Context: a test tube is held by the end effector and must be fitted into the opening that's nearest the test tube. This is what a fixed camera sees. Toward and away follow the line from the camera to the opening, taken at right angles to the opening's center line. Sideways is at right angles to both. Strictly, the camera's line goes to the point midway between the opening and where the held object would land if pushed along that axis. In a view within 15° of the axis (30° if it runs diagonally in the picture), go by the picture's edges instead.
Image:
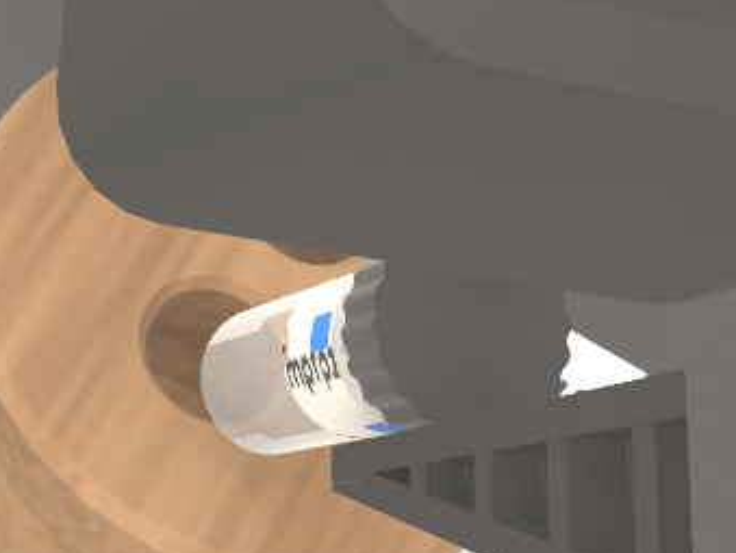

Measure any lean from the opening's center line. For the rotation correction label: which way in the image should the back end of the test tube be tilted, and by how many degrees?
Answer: Left, 13°
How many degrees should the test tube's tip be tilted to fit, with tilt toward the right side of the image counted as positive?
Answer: 13°
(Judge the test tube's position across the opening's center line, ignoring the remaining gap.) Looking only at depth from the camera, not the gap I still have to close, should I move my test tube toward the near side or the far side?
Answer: Toward the far side.
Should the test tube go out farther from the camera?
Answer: Yes
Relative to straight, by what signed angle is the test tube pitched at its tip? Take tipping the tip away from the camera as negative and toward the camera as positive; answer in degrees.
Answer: -17°
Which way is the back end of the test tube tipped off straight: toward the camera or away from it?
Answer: The back end is tipped toward the camera.
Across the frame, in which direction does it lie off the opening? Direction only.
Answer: right
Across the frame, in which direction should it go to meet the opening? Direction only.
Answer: left
